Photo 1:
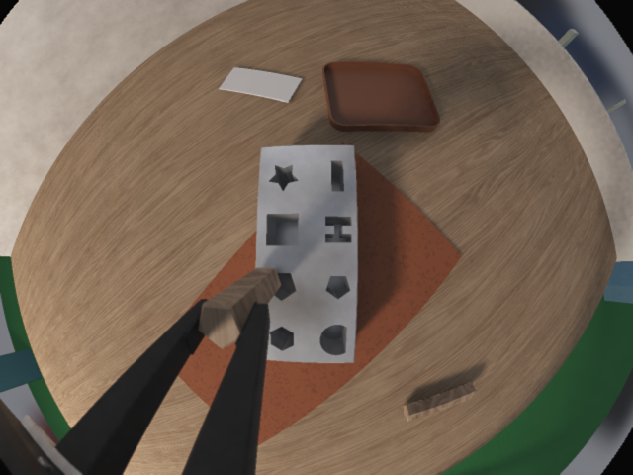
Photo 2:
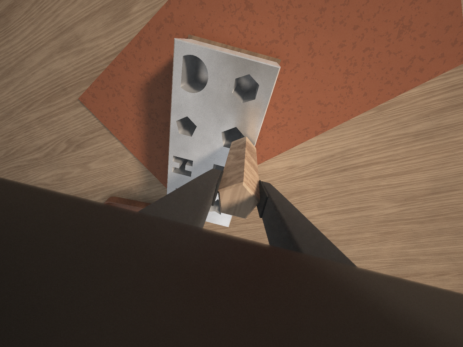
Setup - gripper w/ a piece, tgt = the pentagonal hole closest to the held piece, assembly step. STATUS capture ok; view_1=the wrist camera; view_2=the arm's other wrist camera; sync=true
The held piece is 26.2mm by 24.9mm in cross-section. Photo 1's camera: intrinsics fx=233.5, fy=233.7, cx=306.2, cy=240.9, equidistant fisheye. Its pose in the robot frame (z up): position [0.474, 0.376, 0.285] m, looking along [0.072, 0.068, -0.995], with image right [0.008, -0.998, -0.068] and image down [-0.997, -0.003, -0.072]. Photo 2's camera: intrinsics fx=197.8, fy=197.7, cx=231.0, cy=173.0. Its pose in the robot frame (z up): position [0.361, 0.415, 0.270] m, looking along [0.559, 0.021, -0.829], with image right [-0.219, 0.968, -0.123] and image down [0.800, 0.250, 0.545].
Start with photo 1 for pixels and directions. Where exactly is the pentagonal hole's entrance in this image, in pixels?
(281, 285)
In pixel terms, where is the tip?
(267, 279)
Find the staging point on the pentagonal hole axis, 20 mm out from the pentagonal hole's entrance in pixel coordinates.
(277, 288)
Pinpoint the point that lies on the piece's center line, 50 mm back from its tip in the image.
(250, 295)
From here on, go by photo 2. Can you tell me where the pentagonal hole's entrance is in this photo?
(233, 139)
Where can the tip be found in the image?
(242, 148)
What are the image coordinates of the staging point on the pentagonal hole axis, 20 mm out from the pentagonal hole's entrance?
(230, 147)
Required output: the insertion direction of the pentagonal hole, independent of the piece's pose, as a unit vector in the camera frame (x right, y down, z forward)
[0.12, -0.55, 0.83]
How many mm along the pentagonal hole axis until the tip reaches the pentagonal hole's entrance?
Can't tell exactly from this far: about 0 to 16 mm. A closer look would settle it.
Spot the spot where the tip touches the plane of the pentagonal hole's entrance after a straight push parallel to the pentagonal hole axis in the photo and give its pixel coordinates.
(243, 146)
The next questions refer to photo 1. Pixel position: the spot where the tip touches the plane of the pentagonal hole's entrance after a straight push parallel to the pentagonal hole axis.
(268, 279)
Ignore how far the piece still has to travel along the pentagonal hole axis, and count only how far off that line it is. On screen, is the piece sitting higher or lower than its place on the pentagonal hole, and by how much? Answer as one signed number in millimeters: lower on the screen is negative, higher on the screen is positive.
+5.7 mm
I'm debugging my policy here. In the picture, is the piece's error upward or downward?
Upward
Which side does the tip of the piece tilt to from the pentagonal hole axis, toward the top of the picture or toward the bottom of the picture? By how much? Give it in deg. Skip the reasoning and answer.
up, 8°
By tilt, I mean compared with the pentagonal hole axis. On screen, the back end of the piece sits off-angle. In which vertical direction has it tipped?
Down
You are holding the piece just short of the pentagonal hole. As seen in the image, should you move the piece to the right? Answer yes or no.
Yes
